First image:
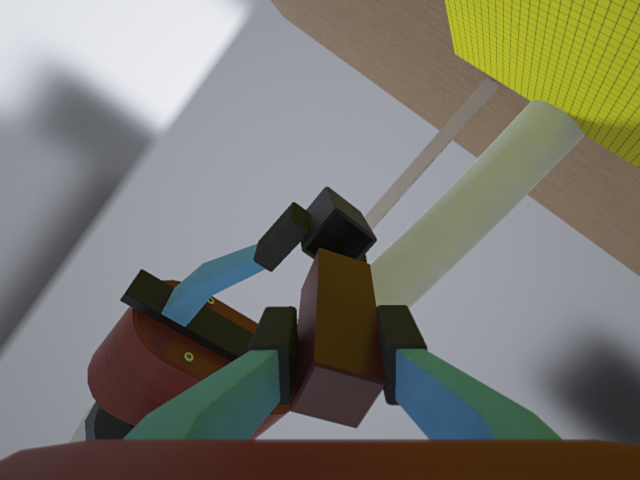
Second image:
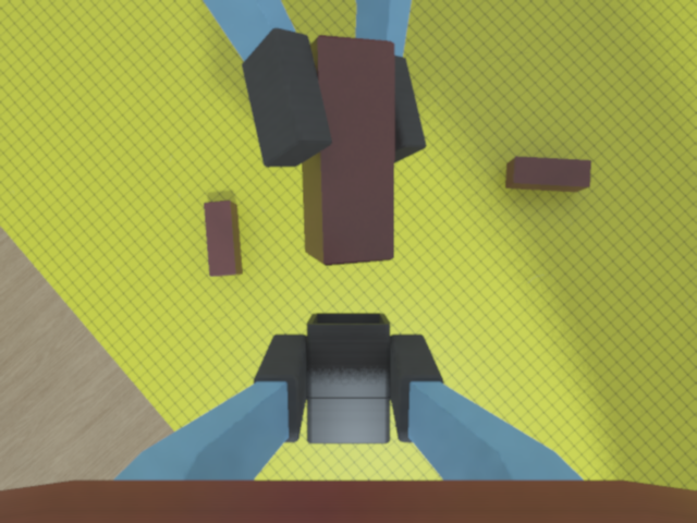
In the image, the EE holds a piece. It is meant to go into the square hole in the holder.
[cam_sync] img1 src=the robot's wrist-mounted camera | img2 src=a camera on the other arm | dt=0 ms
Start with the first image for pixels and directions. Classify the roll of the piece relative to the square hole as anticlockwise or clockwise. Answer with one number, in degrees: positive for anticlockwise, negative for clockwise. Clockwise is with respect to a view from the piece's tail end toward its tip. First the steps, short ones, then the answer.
Across its tip, its midline runs from (312,268) to (357,282)
Matched to the square hole, that would run from (316,262) to (353,288)
So it's rolled about 19° anticlockwise
So: 19
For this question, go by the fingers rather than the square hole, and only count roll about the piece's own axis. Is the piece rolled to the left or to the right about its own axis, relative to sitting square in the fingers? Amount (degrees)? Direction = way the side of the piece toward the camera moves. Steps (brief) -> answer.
Across its tip, its midline runs from (312,268) to (357,282)
Square in the fingers, that would run from (310,276) to (359,275)
So it's rolled about 22° to the right
So: 22° right
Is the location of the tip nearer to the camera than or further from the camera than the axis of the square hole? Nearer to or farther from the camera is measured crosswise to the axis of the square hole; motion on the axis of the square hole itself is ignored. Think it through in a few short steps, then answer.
The first image: tip at (334,275), square hole at (339,244)
The second image: tip at (347,257), square hole at (348,318)
Let g be the gap along the axis, d the offset away from the first image's camera, and s the offset to the right in the first image
s ≈ -5.5 mm
In the first image it looks 10.4 mm out along the axis: 0.42 g + 0.91 d + 0.03 s = 10.4
In the second image it looks 17.0 mm out along the axis: 0.99 g - 0.08 d + 0.12 s = 17.0
Solving: g = 18.1 mm, d = 3.3 mm
So: Further
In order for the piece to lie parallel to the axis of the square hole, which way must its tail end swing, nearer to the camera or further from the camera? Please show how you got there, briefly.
If it were straight, the piece would be seen about 29° from end-on
It's seen about 35° from end-on
Its tail end leans 35 - 29 = 6° further from the camera, so its tip points nearer to the camera
So: Nearer
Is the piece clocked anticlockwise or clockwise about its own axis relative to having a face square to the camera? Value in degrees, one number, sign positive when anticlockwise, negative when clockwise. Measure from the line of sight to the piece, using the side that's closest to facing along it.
-22
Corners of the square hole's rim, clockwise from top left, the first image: (336,212), (373,239), (342,274), (305,249)
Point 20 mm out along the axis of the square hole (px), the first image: (347,266)
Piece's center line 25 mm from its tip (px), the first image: (335,320)
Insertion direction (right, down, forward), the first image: [-0.10, -0.39, 0.92]
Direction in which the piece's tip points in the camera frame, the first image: [0.02, -0.50, 0.87]
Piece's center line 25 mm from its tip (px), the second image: (345,167)
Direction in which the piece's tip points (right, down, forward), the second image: [0.02, 0.98, 0.19]
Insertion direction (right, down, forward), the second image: [0.00, 1.00, 0.02]
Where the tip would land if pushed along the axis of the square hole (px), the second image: (347,321)
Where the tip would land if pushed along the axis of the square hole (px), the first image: (329,255)
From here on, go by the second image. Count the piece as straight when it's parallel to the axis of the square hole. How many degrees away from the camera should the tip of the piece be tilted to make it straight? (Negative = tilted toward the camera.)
-10°
